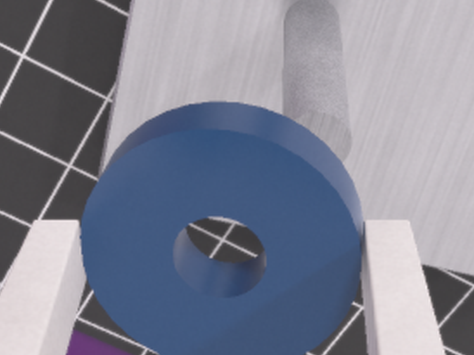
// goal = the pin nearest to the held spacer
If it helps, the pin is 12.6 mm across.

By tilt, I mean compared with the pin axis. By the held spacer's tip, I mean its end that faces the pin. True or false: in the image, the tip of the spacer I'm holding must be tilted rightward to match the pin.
False
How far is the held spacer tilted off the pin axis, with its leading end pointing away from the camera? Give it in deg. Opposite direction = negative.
4.3
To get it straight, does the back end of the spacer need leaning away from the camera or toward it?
Away from the camera
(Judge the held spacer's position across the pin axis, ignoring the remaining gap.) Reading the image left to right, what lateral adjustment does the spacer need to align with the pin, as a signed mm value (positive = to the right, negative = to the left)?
+14.0 mm
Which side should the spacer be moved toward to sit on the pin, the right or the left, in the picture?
right
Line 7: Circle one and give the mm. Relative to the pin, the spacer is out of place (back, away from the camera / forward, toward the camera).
Forward, toward the camera, 7.7 mm
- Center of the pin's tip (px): (317, 143)
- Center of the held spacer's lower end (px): (229, 224)
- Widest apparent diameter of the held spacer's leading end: 268 px
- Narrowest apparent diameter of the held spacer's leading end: 229 px
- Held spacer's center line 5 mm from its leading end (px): (224, 242)
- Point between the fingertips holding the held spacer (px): (222, 250)
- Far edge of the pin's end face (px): (315, 172)
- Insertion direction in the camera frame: [0.00, -0.55, 0.84]
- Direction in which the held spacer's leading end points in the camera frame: [0.09, -0.48, 0.87]
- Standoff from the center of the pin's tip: 37.8 mm
